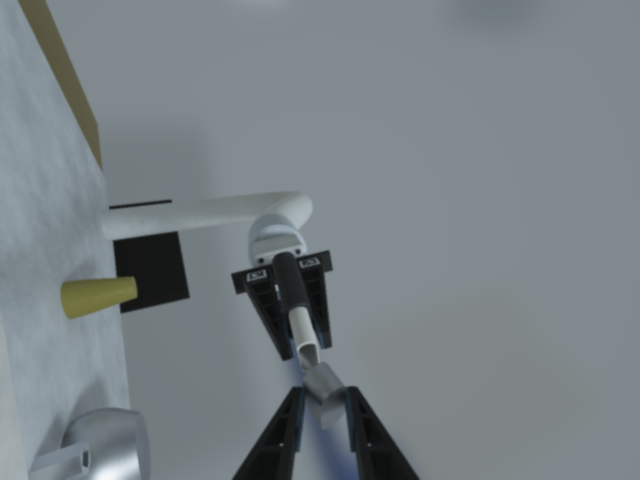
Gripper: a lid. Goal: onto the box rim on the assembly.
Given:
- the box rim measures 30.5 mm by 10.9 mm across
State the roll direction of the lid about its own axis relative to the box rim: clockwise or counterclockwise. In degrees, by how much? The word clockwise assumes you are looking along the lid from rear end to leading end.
Clockwise, 3°
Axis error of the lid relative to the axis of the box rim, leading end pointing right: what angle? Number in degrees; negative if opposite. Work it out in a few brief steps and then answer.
Leading end at (315, 383)
10 mm back along its center line: (326, 399)
If it were straight, that would be at (320, 402)
The difference has a component of 6.9 px right
At about 2.0 px/mm, that's 6.9 / 2.0 = 3.4 mm
Its rear end leans asin(3.4 / 10) = 20° that way, so its leading end points left
So: -20
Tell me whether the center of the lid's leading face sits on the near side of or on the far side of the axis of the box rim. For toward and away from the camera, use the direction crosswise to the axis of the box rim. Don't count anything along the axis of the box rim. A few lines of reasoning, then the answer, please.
Leading end at (315, 383), box rim at (309, 357)
Gap along the axis ≈ 12.2 mm
Pushed straight on, it lands at (310, 362)
Its miss has a component of 5.3 px to the far side
Scale that way ≈ 0.94 px/mm
Offset = 5.3 / 0.94 = 5.6 mm
So: Far side
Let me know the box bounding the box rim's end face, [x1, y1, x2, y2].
[297, 341, 320, 372]
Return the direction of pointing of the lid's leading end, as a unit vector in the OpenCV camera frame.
[-0.58, -0.49, 0.65]
